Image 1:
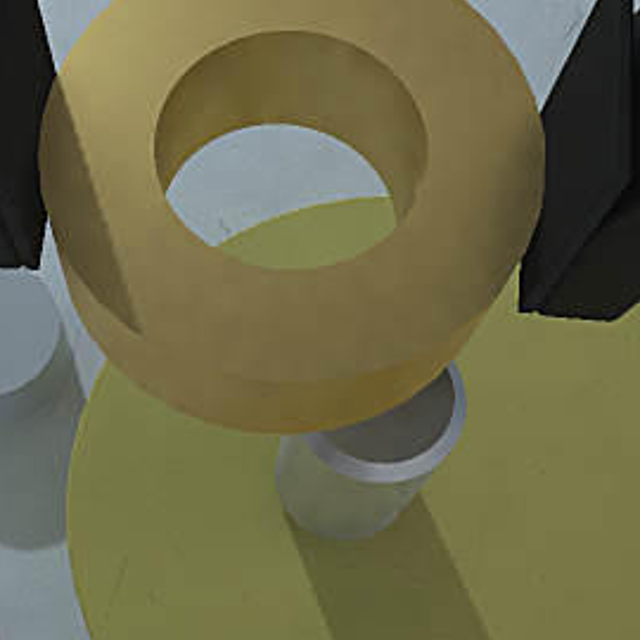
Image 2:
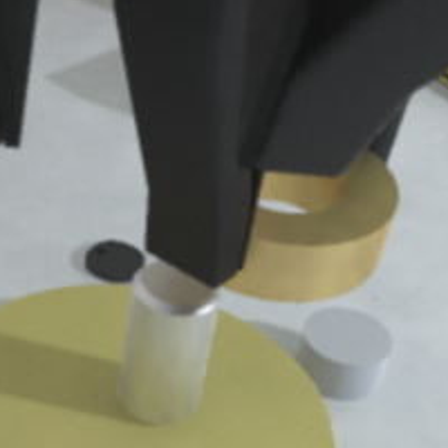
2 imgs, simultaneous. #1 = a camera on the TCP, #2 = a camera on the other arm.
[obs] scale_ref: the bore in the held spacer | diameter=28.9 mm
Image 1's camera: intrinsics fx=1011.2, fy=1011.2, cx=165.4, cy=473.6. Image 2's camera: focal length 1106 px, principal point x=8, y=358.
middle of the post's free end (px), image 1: x=381, y=394
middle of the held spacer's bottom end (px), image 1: x=277, y=227
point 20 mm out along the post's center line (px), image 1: x=410, y=334
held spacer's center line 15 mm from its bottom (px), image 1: x=288, y=156
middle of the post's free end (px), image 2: x=178, y=281
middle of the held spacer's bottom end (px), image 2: x=271, y=233
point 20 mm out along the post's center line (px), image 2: x=189, y=218
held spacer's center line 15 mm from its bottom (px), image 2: x=283, y=184
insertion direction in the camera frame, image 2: [-0.03, 0.73, 0.68]
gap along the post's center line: 15.1 mm
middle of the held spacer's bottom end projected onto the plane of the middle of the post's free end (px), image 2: x=260, y=280
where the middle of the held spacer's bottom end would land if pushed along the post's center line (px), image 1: x=270, y=281
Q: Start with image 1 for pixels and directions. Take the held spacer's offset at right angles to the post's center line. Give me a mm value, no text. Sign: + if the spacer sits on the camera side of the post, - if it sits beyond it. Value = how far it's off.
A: -11.7
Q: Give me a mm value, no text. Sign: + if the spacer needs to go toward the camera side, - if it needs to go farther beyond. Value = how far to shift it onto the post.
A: 11.7
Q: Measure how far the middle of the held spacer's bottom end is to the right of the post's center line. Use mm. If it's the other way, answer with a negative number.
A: -18.2
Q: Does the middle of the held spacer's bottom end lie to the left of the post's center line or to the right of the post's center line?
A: left
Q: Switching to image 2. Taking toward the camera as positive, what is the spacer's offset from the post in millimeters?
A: -6.8 mm
